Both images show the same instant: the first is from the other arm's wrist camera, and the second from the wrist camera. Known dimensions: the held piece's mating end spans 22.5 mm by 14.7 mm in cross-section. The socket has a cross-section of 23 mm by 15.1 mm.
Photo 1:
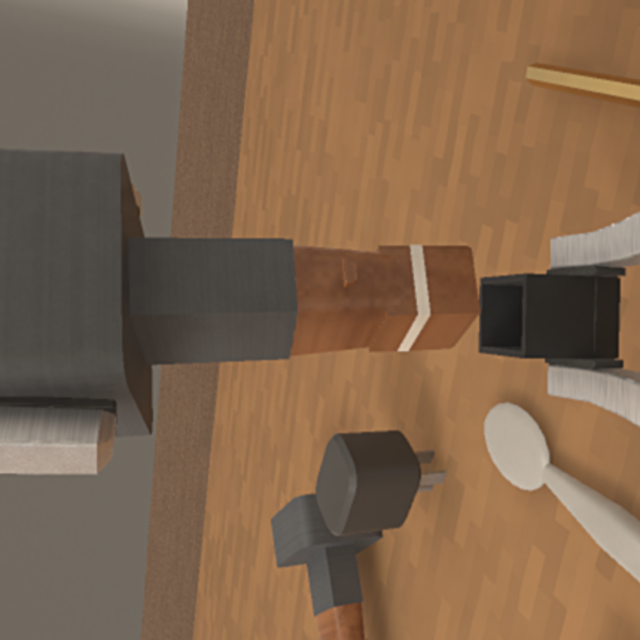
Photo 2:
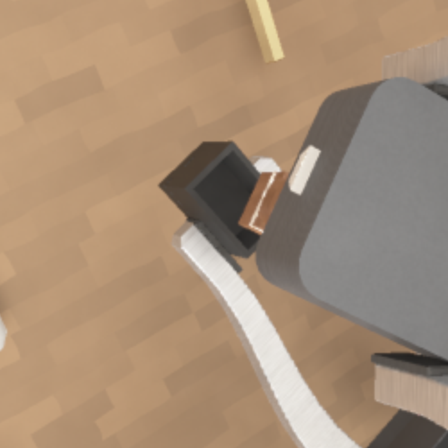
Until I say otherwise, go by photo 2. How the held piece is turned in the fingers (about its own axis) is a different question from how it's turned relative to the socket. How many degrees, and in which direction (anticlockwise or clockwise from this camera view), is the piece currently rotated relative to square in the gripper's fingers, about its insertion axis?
24°, clockwise
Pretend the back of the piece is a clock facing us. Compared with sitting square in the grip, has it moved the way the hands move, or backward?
It has moved the way the hands move, 24°.
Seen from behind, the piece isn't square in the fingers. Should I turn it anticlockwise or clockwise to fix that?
anticlockwise
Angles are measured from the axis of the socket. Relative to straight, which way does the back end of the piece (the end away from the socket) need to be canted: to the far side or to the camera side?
Far side
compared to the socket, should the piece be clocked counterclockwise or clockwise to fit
clockwise
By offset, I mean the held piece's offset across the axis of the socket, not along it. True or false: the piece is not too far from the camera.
False
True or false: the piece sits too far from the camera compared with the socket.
True
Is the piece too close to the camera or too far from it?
Too far
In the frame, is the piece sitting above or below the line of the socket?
Below
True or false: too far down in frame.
True
